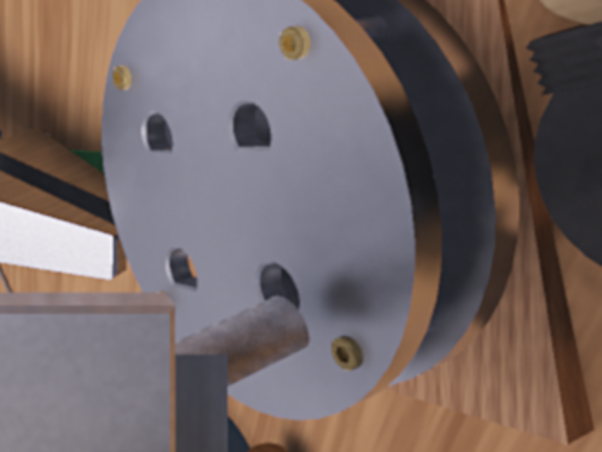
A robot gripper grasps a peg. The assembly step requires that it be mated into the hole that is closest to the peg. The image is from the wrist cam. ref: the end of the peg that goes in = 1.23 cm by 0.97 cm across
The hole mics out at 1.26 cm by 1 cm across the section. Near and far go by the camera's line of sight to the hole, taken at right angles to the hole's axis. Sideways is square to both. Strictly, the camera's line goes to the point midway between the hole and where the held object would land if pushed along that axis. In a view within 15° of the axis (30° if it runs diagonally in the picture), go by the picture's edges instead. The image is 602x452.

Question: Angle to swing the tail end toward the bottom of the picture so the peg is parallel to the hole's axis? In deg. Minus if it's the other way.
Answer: -4
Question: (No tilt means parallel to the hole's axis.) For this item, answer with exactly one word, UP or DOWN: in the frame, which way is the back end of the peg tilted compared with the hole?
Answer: DOWN
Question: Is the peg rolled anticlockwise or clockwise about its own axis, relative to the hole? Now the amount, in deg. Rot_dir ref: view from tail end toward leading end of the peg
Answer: 2° clockwise
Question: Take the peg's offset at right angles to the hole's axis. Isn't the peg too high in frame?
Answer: No
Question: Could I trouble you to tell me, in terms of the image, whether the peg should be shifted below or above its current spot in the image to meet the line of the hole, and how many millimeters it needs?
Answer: Above, 7.1 mm
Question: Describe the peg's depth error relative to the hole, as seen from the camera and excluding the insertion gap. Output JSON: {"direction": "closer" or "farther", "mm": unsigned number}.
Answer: {"direction": "closer", "mm": 9.6}
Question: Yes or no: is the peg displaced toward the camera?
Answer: Yes
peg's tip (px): x=287, y=324
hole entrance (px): x=276, y=291
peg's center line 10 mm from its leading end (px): x=249, y=342
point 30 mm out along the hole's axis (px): x=167, y=331
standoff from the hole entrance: 8.4 mm
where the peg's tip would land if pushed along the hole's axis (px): x=317, y=313
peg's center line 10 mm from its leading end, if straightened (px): x=249, y=339
